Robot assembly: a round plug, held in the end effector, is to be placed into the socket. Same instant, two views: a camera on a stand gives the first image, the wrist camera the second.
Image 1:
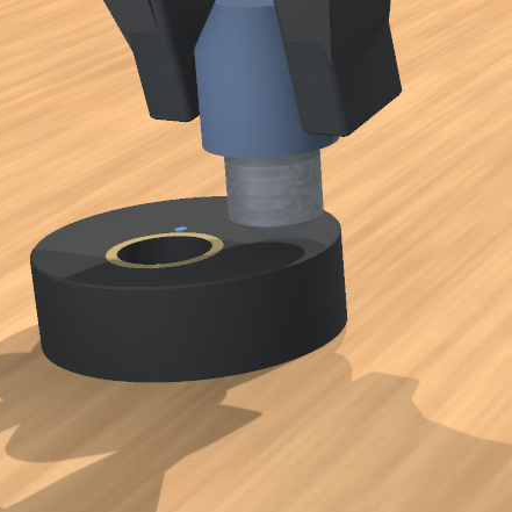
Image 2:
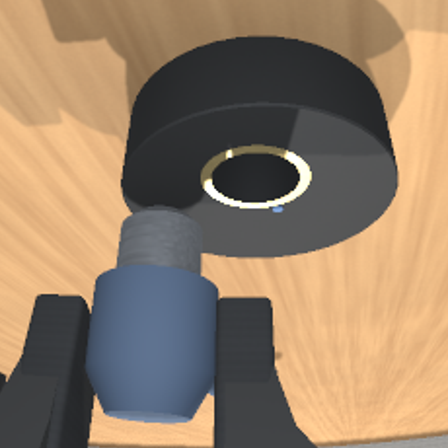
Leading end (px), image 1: [277, 226]
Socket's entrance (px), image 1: [164, 250]
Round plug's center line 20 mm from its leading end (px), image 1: [268, 102]
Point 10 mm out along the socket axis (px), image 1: [158, 190]
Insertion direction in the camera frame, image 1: [0.09, 0.92, 0.37]
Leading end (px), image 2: [163, 220]
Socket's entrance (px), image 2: [255, 179]
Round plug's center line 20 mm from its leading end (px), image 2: [154, 323]
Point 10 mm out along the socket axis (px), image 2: [257, 229]
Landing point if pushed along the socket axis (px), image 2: [164, 204]
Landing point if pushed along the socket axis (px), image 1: [278, 247]

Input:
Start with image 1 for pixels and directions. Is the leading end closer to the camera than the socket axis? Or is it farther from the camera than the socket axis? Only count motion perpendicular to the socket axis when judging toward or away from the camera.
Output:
Closer

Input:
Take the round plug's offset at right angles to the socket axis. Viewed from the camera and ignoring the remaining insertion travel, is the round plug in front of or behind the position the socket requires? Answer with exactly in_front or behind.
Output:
in_front

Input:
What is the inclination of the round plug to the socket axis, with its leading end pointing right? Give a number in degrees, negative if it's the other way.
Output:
-0.8

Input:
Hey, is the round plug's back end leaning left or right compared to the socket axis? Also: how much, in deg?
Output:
0.8° right
